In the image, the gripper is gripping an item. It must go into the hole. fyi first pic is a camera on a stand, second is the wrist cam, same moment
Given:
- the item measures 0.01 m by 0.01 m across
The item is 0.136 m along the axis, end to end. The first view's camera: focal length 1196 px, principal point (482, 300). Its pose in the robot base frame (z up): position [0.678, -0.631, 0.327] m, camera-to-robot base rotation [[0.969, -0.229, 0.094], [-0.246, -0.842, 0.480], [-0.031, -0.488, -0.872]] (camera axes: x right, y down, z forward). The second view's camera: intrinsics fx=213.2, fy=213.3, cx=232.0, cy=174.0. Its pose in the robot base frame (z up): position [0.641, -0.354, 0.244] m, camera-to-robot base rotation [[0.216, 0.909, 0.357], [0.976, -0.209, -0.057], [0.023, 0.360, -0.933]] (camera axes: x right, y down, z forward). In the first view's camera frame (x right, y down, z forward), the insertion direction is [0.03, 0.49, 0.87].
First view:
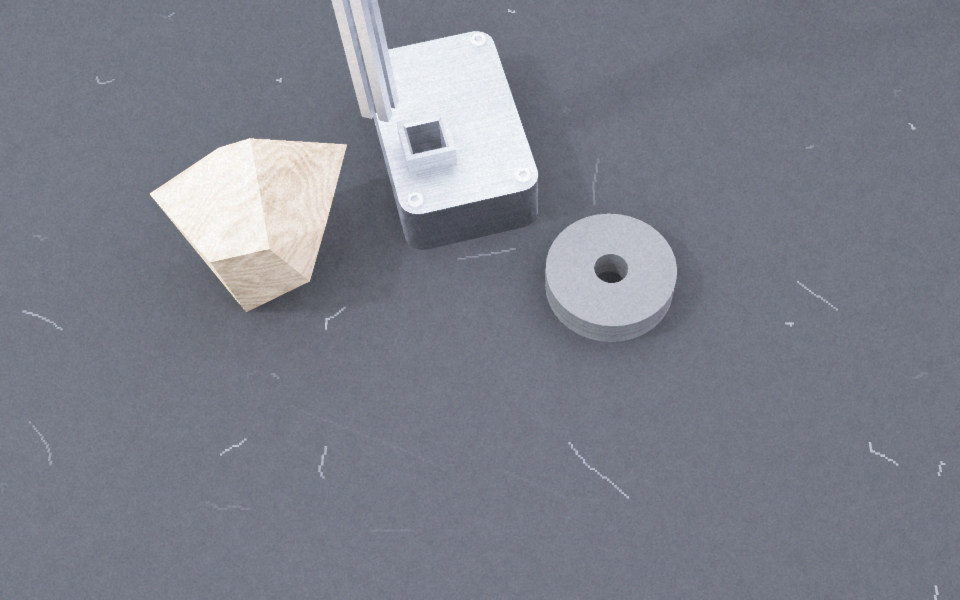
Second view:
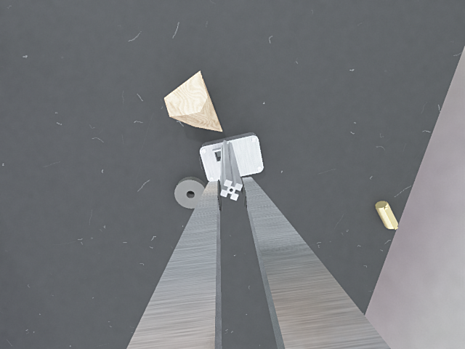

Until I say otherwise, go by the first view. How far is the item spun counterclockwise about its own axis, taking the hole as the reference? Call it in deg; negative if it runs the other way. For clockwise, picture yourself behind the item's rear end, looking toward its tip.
-33.4

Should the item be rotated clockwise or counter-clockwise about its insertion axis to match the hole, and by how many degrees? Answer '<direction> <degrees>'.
counter-clockwise 33.4

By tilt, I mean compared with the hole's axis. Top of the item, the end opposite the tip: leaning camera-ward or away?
Away

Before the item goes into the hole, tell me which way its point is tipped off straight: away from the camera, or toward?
Toward

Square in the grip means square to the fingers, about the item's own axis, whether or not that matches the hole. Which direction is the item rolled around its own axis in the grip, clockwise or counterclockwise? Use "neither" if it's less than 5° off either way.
Clockwise

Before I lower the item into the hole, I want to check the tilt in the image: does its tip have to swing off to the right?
No

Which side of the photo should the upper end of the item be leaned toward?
The right.

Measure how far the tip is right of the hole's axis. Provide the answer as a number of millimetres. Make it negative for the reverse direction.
-14.2

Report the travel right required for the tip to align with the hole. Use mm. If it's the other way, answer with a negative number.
14.2

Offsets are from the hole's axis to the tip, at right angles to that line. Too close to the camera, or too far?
Too far.

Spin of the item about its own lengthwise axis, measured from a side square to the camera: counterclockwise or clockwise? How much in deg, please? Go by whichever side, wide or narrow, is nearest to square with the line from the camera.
Clockwise, 32.1°
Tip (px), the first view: (380, 108)
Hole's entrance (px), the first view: (425, 135)
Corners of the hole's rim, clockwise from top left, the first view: (405, 126), (438, 118), (446, 145), (413, 152)
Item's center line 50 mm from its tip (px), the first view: (355, 4)
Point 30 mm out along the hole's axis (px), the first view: (419, 79)
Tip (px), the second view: (226, 145)
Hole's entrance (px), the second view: (220, 156)
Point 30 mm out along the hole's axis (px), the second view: (219, 164)
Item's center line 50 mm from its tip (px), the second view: (227, 155)
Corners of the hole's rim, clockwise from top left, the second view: (214, 152), (224, 150), (226, 159), (217, 161)
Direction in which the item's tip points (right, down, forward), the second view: [-0.05, -0.31, 0.95]
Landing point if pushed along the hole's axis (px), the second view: (226, 144)
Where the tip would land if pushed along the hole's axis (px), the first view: (382, 121)
